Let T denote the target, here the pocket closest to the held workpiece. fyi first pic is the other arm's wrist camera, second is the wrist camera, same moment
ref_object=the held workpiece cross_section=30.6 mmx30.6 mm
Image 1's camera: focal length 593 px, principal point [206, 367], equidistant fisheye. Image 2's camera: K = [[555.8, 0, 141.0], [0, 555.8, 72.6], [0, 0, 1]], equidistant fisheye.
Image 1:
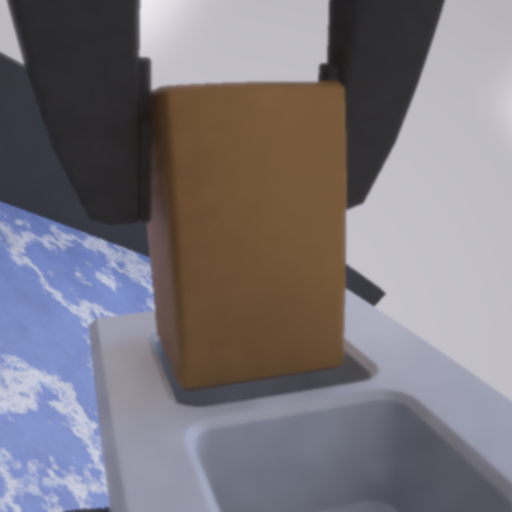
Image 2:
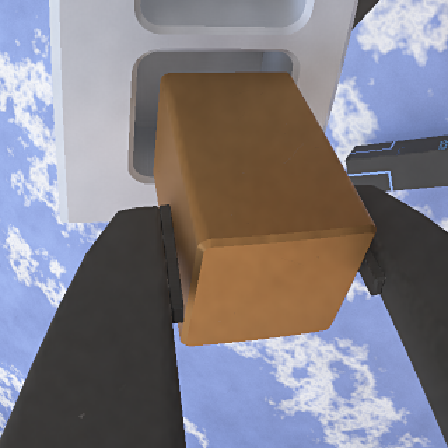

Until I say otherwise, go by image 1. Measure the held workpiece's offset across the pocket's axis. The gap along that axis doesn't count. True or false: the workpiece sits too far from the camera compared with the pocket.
True
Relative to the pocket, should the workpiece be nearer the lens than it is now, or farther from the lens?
Nearer
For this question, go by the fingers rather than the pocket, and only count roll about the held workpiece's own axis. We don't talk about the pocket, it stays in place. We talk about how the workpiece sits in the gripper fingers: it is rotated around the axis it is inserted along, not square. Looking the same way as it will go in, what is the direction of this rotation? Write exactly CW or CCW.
CW
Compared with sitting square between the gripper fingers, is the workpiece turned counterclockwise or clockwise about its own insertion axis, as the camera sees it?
Clockwise
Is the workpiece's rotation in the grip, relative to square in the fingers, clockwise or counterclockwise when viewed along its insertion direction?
Clockwise
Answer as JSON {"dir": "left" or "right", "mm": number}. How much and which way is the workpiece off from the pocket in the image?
{"dir": "left", "mm": 2}
